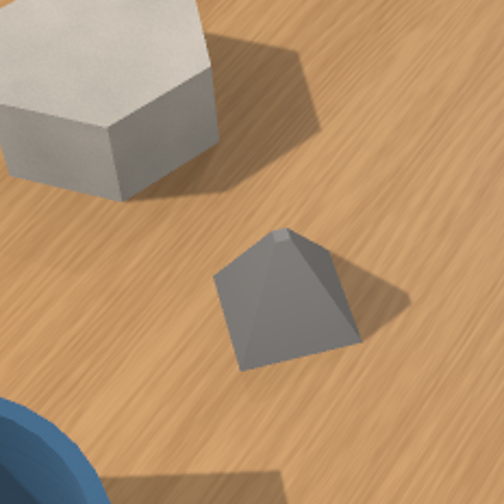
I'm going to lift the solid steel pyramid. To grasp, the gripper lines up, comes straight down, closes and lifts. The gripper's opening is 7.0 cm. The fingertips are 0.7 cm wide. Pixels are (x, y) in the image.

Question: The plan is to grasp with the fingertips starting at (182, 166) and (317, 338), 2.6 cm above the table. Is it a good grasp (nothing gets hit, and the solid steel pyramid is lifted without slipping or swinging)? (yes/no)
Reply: no
